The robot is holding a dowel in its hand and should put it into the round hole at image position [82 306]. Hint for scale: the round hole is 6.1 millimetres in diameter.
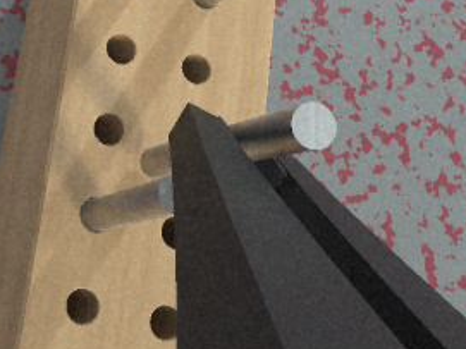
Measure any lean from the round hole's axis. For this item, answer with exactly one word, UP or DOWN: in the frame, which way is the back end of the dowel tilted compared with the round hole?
DOWN

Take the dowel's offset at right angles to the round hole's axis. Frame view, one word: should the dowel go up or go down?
down

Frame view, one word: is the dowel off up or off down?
up

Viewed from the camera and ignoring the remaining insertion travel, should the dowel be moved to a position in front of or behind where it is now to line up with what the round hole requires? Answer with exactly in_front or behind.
in_front

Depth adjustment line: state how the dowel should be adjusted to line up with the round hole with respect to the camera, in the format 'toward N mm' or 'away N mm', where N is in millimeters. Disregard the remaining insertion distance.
toward 18 mm

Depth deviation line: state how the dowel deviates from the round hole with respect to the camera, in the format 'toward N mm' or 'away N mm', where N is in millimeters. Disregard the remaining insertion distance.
away 18 mm

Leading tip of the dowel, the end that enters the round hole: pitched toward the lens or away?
Away

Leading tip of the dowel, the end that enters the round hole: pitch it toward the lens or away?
Toward the lens
